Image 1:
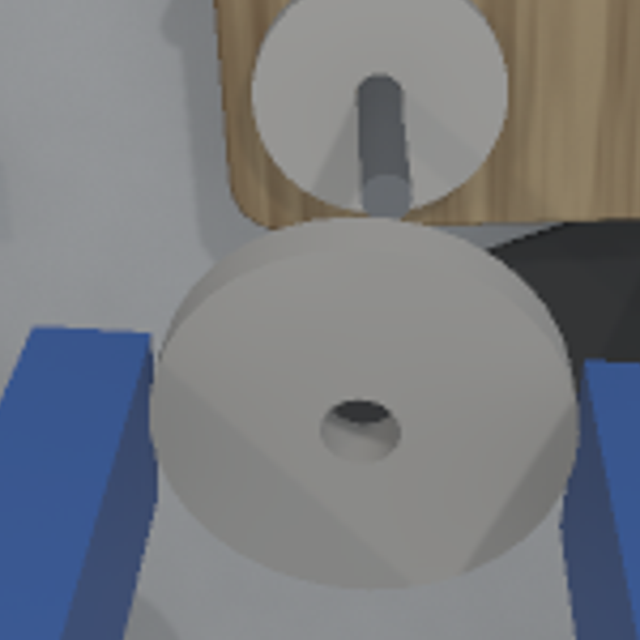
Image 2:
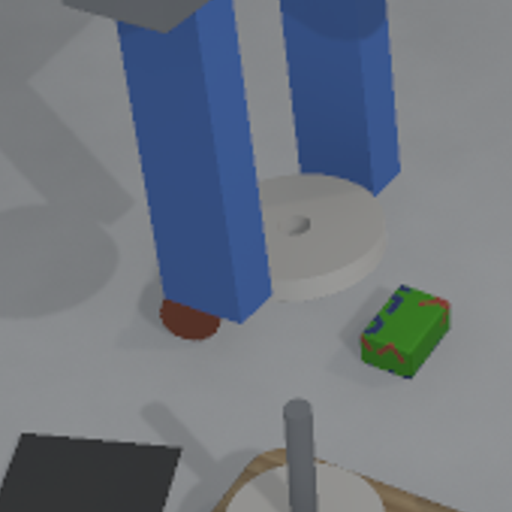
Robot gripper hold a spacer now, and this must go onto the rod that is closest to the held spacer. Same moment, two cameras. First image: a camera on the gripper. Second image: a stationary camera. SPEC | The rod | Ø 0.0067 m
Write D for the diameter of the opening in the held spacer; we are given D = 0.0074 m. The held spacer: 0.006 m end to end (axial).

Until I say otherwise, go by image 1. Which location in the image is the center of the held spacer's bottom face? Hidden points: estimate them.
[362, 393]
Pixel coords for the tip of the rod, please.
[386, 198]
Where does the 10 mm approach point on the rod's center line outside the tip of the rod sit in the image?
[389, 231]
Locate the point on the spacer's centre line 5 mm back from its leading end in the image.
[360, 426]
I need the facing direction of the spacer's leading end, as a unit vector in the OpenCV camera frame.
[0.10, -0.47, 0.88]
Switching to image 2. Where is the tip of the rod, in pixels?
[297, 408]
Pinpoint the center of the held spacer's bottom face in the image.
[296, 247]
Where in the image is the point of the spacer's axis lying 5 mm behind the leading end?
[294, 228]
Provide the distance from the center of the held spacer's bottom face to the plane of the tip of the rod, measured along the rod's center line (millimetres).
46.2
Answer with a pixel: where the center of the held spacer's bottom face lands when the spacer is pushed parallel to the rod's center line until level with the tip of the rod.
[305, 398]
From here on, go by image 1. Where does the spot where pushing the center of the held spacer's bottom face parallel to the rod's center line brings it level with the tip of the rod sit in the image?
[357, 199]
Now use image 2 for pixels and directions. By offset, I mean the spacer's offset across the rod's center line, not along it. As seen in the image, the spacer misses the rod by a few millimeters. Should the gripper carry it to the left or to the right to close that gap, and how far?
To the left, 1.9 mm
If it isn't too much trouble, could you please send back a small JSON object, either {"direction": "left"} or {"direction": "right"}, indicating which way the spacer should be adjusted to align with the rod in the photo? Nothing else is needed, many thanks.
{"direction": "left"}
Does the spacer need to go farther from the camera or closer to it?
Closer to the camera, by 3.1 mm.
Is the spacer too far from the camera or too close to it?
Too far from the camera, by 3.1 mm.
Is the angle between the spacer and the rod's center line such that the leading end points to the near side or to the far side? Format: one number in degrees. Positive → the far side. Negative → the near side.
-5
